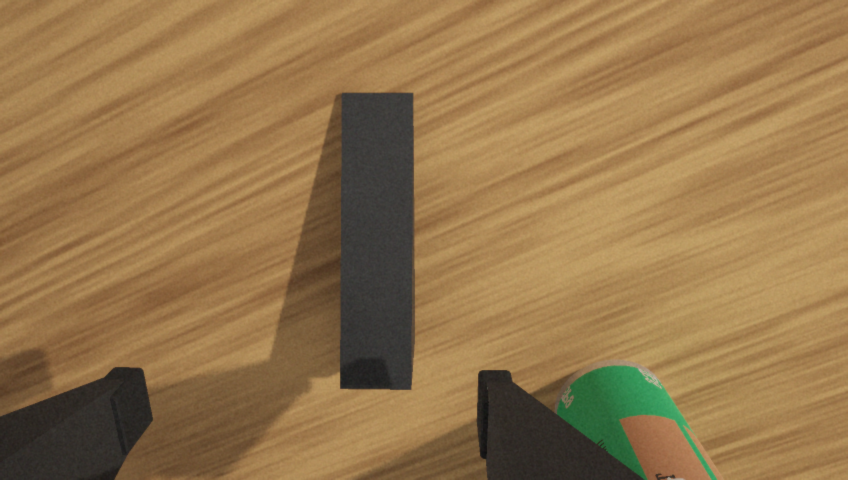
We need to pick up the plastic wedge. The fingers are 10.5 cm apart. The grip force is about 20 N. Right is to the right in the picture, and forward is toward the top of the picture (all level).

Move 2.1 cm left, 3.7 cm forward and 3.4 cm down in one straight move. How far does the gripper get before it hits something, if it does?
All the way

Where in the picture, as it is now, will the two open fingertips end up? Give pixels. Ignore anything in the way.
(118, 247) and (413, 248)

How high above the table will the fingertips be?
4.6 cm

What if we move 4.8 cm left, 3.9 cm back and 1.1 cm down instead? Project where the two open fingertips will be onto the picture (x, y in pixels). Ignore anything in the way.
(49, 466) and (337, 469)

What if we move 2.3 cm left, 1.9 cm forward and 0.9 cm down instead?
(85, 327) and (407, 329)

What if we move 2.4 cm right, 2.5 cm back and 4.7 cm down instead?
(270, 379) and (525, 381)

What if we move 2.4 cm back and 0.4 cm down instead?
(166, 446) and (474, 449)
